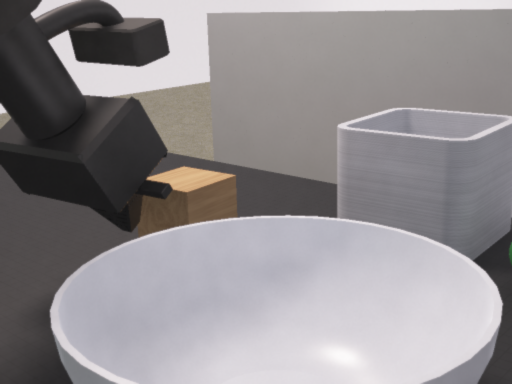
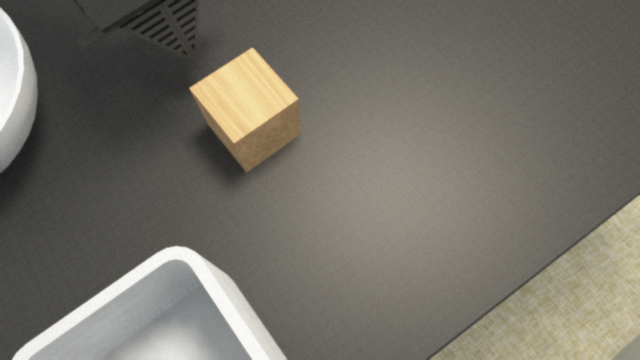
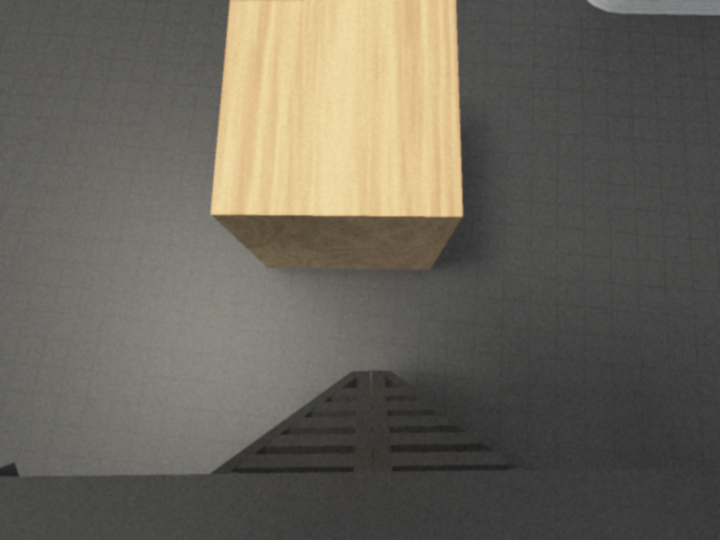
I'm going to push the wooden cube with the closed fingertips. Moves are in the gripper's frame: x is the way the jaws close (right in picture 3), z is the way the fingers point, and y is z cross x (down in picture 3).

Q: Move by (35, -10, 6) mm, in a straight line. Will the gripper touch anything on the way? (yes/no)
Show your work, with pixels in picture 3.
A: Path of the gripper's tip: (371, 389) to (514, 337)
Height above the table: 36 mm to 36 mm
Nothing is in the way.
Answer: no
